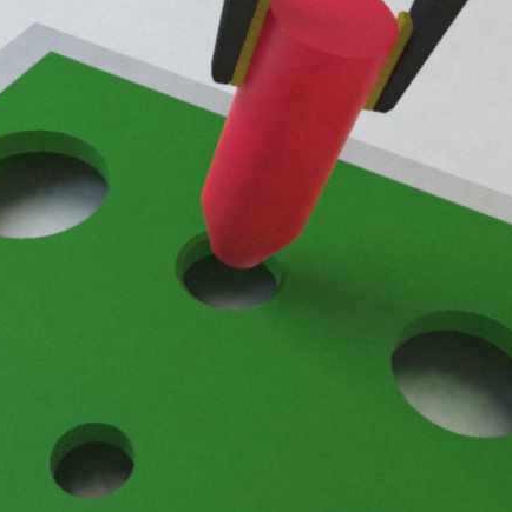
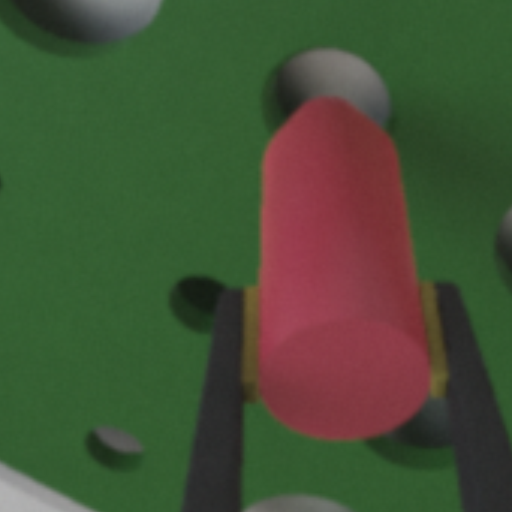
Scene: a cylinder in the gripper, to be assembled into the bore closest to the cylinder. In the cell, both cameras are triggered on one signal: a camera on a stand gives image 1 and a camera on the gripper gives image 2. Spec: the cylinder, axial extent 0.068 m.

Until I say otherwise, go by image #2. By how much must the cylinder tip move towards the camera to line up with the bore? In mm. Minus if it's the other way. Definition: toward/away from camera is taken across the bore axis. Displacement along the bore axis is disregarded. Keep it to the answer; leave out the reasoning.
-0.5
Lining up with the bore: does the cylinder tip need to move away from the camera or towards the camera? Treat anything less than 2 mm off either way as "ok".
ok
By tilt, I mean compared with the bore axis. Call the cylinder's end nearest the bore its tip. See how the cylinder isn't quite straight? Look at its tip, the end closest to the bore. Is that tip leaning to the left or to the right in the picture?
Left
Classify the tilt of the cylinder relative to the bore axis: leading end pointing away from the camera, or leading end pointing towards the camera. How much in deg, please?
Towards, 1 deg
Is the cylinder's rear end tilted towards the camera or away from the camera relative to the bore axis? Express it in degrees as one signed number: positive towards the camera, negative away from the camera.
-1
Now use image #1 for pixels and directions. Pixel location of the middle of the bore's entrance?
[231, 267]
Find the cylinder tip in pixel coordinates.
[238, 245]
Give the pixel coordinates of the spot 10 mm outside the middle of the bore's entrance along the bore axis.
[233, 239]
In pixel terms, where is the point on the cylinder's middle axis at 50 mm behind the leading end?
[302, 88]
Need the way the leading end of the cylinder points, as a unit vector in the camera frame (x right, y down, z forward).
[-0.23, 0.60, 0.76]
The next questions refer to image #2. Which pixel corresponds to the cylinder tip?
[328, 126]
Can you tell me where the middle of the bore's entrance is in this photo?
[328, 108]
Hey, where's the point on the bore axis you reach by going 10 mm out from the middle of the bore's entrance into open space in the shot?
[319, 132]
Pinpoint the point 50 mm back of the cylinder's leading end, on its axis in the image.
[339, 298]
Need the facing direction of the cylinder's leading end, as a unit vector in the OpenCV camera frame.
[-0.04, -0.61, 0.79]
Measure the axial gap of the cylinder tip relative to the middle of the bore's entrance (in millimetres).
7.7 mm
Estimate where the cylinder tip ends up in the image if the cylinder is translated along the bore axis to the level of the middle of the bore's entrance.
[334, 108]
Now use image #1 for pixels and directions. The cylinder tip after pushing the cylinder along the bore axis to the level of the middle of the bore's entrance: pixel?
[236, 267]
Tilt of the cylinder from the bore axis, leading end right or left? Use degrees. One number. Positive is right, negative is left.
-11
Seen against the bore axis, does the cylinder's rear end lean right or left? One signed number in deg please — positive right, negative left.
11
